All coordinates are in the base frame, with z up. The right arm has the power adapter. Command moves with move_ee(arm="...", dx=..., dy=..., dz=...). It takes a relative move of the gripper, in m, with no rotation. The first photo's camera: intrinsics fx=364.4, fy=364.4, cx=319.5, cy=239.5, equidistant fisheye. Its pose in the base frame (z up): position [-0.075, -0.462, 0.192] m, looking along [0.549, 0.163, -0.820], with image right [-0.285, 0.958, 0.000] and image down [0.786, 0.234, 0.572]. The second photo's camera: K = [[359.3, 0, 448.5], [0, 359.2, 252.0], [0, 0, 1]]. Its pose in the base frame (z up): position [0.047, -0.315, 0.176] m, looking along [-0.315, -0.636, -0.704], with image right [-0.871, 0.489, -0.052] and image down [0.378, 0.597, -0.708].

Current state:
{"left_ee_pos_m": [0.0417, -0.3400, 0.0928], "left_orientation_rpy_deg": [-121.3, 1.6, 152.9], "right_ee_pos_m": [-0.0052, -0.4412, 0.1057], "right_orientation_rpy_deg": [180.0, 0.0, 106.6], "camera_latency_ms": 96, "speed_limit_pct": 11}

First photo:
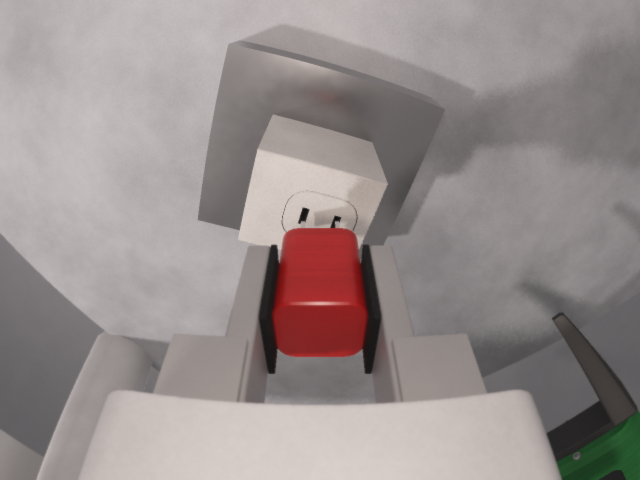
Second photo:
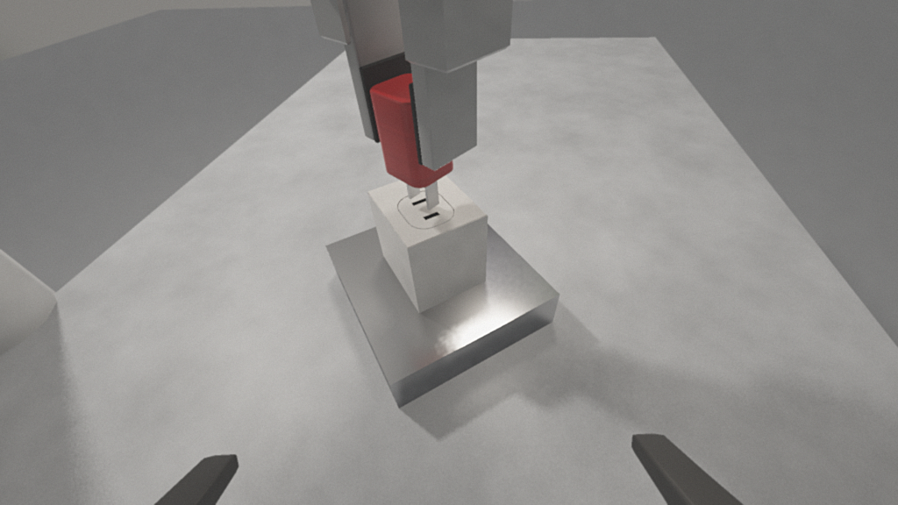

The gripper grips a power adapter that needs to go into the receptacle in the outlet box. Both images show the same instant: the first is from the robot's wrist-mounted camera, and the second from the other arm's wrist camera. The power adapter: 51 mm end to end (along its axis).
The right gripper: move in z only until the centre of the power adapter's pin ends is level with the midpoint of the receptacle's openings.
move_ee(arm="right", dx=0.0000, dy=0.0000, dz=-0.0045)
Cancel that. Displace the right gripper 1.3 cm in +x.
move_ee(arm="right", dx=0.0130, dy=0.0000, dz=0.0000)
